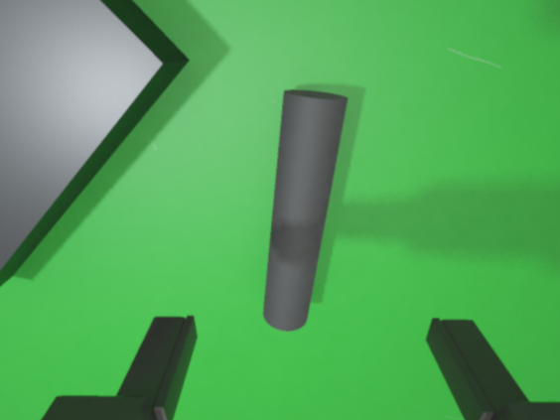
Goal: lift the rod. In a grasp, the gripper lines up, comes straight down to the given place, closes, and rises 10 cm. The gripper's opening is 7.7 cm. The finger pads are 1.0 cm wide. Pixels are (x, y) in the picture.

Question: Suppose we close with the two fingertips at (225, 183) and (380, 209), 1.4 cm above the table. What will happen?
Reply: It's held firmly, and lifts cleanly.
